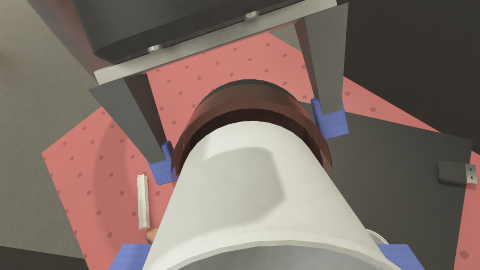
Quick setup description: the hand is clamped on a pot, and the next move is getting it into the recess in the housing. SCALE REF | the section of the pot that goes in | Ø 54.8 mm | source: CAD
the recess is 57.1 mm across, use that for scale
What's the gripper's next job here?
Swing the pot's tail end 2 deg to the left, pivoting on its leading end. Shift the pot 0.32 cm toward the viewer. Then guide it straight in.

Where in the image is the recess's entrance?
(251, 177)

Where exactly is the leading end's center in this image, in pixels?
(250, 186)

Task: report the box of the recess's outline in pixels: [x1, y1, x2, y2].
[179, 108, 323, 234]

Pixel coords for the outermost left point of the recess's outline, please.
(179, 180)

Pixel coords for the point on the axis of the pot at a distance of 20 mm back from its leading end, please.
(253, 219)

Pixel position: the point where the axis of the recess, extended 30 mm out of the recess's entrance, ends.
(253, 229)

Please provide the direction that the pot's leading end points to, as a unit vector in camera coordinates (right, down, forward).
[-0.02, -0.38, 0.93]

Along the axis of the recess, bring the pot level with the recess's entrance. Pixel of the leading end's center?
(250, 184)

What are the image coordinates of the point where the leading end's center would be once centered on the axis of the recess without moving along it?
(251, 179)

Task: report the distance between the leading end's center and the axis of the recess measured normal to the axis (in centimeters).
0.33 cm
